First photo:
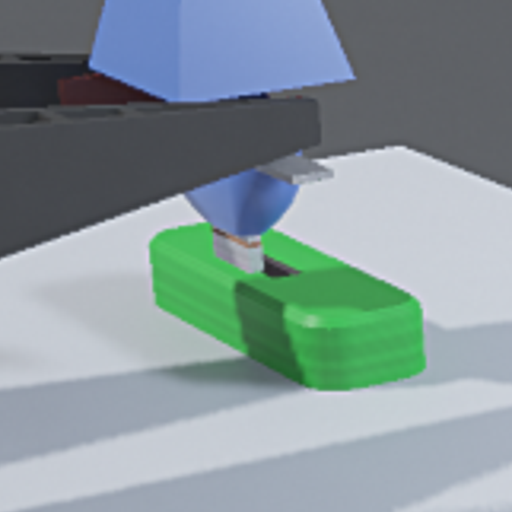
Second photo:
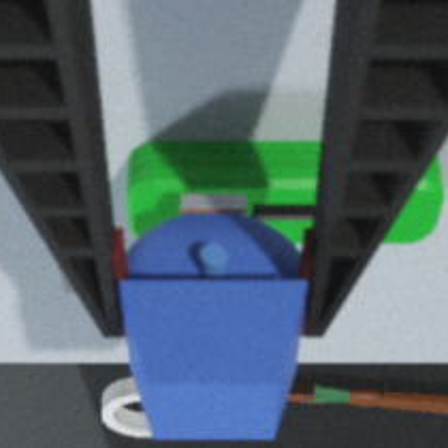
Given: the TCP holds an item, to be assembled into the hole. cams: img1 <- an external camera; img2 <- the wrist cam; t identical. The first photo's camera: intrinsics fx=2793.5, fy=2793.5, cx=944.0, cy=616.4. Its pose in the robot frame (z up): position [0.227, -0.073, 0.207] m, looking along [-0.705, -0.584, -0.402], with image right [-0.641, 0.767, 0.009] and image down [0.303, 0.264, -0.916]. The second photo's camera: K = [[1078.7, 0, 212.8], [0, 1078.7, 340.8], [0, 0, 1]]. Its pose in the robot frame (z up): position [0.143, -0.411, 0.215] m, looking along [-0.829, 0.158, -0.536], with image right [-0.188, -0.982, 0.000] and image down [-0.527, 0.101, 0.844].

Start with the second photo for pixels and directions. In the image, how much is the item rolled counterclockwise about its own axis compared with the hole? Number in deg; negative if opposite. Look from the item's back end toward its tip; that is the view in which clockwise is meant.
0
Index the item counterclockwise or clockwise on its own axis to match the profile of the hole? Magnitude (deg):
0°
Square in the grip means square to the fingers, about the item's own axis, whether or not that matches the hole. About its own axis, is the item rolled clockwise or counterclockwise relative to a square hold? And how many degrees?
0°
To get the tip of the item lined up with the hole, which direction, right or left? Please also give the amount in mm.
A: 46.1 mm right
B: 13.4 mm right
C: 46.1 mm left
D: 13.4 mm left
B
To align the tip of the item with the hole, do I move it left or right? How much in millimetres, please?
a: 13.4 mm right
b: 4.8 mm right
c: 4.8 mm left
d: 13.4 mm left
a
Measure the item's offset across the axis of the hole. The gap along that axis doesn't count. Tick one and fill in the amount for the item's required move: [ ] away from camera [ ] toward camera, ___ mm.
Away from camera, 11.3 mm
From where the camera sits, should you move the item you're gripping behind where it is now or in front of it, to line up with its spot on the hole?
Behind
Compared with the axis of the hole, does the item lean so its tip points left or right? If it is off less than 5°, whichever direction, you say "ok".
ok
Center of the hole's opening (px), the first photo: (266, 265)
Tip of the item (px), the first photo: (238, 263)
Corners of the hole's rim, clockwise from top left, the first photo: (236, 257), (258, 253), (298, 272), (275, 277)
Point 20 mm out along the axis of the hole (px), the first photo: (254, 128)
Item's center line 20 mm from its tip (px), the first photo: (225, 119)
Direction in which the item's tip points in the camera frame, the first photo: [-0.01, 0.92, 0.40]
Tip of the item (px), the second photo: (213, 197)
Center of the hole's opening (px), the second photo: (290, 212)
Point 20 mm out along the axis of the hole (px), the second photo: (294, 303)
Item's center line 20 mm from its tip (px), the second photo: (213, 293)
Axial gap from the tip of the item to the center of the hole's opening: 5.4 mm
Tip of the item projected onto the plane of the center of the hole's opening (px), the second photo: (213, 173)
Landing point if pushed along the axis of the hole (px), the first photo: (242, 301)
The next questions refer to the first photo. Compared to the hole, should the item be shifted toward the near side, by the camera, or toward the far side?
Toward the far side, 17.1 mm.
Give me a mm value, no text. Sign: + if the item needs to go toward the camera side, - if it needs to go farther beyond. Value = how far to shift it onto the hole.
-17.1
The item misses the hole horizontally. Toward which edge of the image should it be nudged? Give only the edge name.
right
